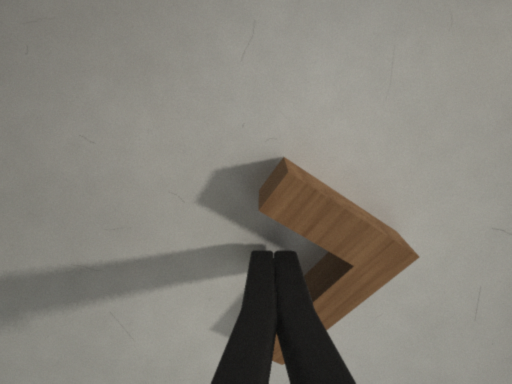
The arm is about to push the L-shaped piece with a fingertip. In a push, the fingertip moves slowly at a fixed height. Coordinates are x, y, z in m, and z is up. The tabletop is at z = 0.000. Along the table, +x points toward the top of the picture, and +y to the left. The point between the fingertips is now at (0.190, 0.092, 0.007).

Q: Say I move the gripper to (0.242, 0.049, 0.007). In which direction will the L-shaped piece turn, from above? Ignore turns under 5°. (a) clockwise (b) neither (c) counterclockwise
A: a
